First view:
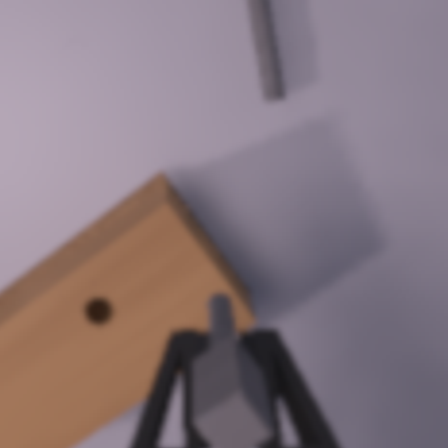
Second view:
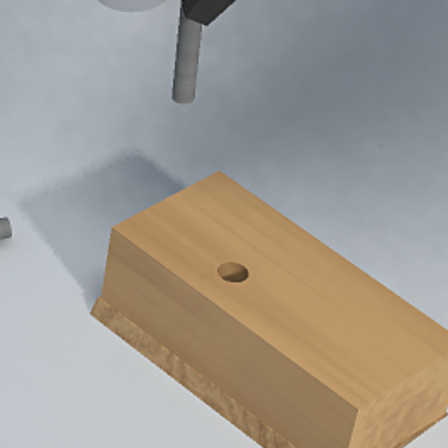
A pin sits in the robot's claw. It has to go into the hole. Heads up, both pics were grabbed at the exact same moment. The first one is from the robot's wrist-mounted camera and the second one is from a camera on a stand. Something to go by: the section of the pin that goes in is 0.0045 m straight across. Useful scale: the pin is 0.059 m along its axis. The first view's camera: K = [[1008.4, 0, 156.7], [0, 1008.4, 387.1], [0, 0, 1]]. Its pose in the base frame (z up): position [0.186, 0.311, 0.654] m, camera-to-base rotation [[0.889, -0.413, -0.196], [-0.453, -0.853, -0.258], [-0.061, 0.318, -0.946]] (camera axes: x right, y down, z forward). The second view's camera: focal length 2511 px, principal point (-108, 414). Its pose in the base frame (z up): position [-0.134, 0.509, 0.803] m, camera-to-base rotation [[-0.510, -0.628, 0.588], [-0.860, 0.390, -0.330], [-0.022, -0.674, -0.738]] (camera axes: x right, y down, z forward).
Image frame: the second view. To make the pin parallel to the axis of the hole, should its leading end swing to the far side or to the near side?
Near side
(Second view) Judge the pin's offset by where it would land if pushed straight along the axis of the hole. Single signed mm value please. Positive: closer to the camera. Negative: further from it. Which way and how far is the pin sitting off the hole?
-19.6
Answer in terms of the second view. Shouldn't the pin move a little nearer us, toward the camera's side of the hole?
Yes
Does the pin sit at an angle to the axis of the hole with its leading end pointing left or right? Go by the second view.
Right
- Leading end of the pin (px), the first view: (219, 304)
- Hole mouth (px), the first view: (98, 311)
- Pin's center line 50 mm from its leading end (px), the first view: (231, 403)
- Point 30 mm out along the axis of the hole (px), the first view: (90, 366)
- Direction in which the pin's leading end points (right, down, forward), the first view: [0.03, -0.34, 0.94]
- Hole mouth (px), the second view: (233, 272)
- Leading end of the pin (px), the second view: (183, 97)
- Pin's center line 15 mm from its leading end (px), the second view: (189, 35)
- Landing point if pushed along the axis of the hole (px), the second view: (165, 198)
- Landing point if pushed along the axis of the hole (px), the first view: (212, 263)
